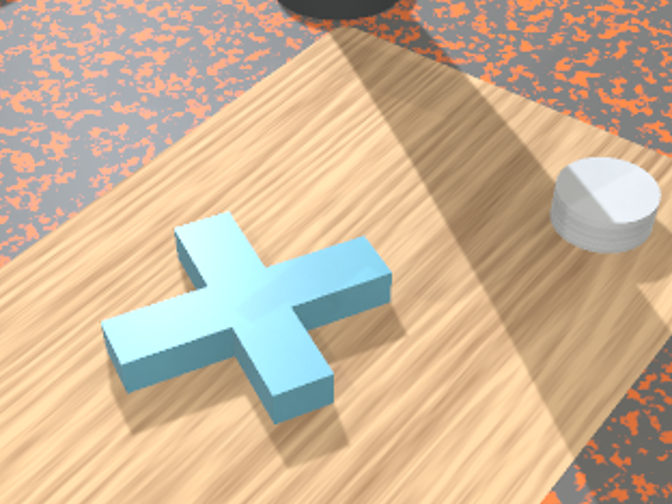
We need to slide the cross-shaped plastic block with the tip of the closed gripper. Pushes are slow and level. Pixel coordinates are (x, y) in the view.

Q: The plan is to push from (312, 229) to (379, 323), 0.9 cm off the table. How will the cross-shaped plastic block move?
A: It slides, and turns clockwise by about 35° (seen from above).
